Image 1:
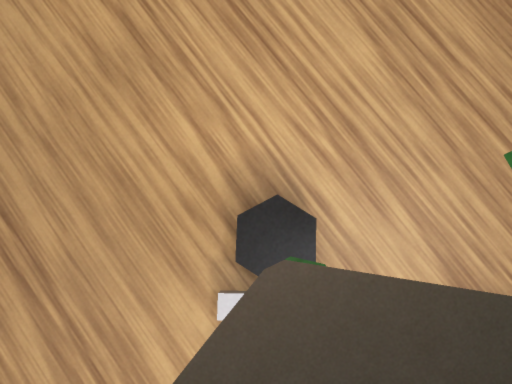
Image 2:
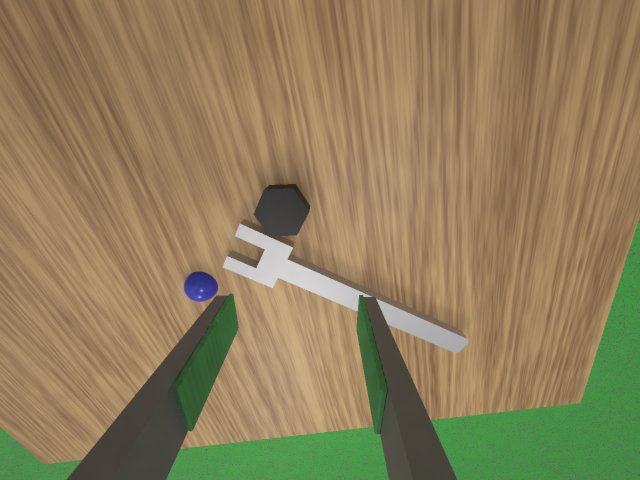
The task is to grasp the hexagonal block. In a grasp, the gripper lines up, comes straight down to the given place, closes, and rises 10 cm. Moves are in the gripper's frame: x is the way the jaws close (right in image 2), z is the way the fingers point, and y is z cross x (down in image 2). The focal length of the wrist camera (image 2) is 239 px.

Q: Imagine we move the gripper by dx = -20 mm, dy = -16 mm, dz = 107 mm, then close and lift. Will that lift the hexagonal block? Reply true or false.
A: true
